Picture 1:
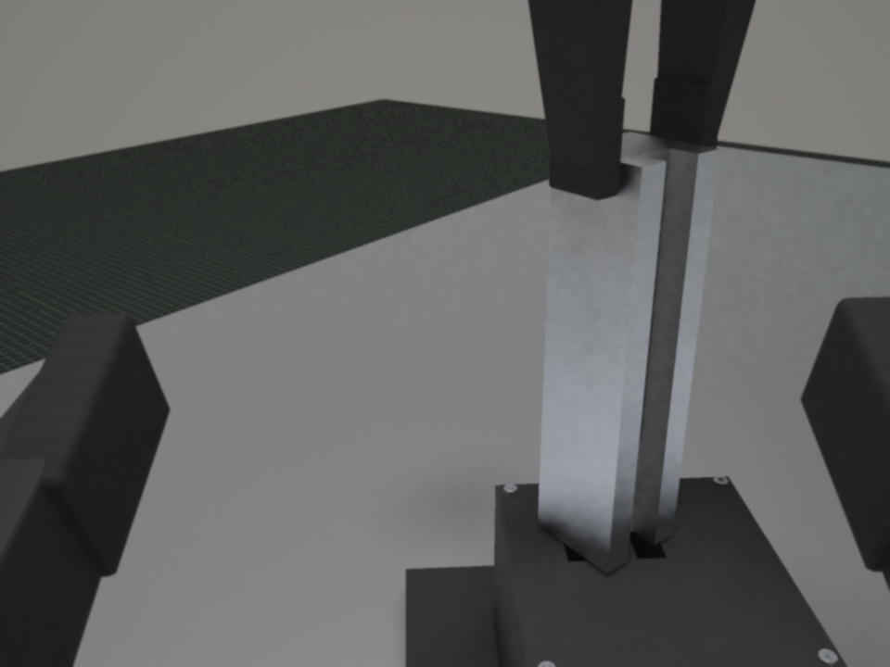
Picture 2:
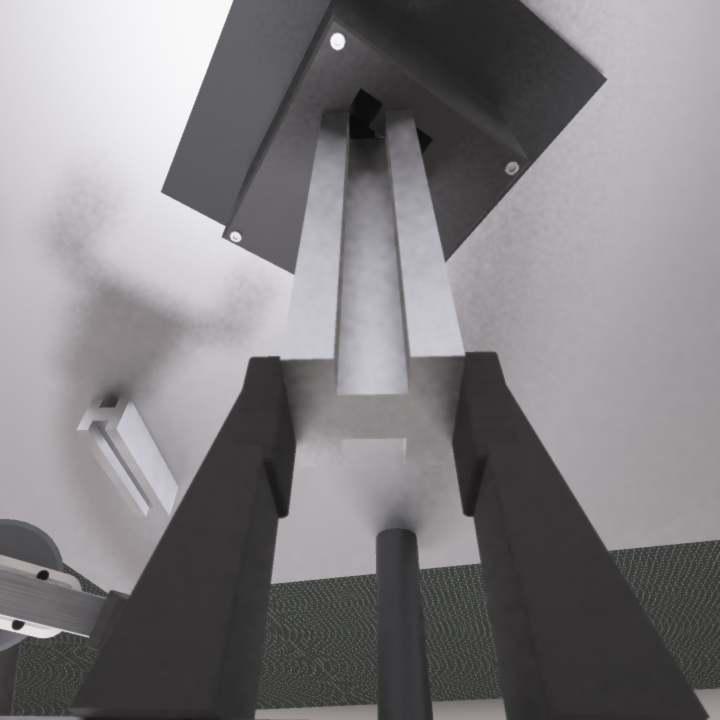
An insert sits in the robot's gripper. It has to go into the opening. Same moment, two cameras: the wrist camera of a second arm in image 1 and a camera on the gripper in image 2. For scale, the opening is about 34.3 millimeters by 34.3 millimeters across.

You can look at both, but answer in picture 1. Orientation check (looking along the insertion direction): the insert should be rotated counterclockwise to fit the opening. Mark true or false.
False

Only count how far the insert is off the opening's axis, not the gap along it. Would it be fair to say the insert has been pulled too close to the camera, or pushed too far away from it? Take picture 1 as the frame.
pulled

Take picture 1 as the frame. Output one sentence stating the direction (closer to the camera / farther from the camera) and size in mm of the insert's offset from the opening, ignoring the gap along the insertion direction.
The insert is 2 mm closer to the camera.

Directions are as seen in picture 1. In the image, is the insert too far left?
Yes

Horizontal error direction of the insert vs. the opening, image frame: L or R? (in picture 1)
L
